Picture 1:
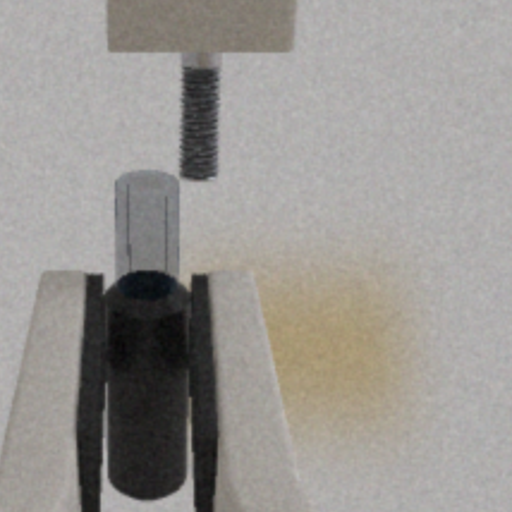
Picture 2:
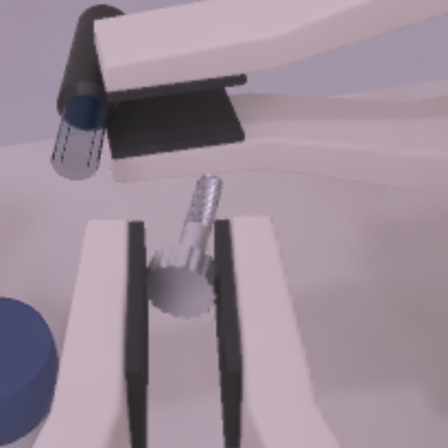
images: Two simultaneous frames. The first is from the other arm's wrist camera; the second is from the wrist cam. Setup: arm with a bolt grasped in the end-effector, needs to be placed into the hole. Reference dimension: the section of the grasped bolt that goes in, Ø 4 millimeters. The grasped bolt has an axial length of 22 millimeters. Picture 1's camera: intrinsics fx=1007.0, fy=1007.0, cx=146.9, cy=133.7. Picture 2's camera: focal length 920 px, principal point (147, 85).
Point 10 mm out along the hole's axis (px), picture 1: (147, 104)

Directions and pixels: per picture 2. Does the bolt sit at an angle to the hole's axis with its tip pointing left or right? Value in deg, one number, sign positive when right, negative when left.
9.5

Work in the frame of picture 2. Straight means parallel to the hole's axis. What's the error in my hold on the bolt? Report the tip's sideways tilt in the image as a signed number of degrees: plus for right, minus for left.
9.5°
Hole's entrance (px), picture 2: (75, 162)
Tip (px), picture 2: (210, 183)
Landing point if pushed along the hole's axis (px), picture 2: (211, 140)

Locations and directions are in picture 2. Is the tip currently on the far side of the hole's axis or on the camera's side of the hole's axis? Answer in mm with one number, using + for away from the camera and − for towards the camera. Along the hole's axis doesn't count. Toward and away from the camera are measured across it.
-8
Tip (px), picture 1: (198, 177)
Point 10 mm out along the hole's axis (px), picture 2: (66, 203)
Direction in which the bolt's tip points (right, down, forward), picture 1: [-0.01, 0.98, 0.20]
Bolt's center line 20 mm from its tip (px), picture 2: (182, 278)
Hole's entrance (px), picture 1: (147, 182)
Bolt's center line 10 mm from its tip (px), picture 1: (201, 74)

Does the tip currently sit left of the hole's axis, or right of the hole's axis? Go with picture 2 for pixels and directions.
Right
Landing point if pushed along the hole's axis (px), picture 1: (196, 273)
